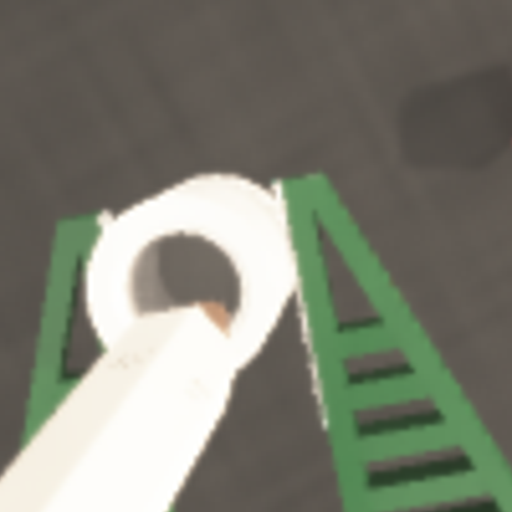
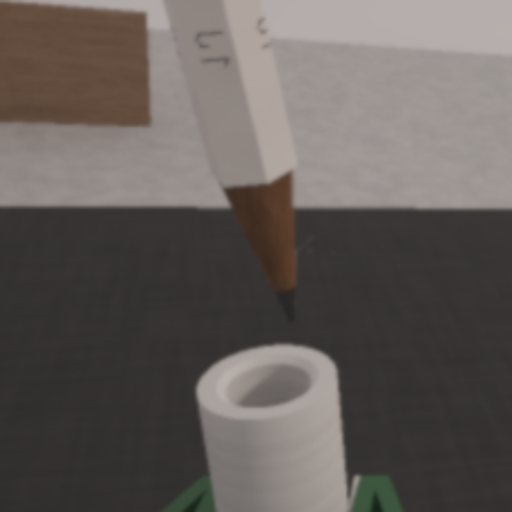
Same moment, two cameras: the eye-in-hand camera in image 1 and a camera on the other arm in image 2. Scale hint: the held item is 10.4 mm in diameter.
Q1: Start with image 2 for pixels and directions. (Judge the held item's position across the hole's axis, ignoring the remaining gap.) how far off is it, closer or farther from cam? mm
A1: closer, 2.2 mm
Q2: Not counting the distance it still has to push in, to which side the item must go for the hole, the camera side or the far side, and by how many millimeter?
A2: To the far side, 2.2 mm.
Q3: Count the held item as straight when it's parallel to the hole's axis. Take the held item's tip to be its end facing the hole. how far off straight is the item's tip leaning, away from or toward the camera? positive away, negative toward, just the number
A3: +4.1°
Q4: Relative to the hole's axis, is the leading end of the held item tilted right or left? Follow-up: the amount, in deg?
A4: 6.7° right
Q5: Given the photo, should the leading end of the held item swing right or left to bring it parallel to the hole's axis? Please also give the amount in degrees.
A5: 6.7° left
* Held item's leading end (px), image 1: (220, 304)
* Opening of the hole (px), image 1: (181, 291)
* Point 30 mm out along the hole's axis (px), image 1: (143, 329)
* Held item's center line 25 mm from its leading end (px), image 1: (172, 373)
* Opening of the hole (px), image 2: (268, 379)
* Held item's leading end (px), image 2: (292, 319)
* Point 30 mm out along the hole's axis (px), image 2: (242, 172)
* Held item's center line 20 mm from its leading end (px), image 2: (257, 182)
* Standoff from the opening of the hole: 10.0 mm
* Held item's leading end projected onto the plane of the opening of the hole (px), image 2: (299, 383)
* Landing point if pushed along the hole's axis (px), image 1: (229, 293)
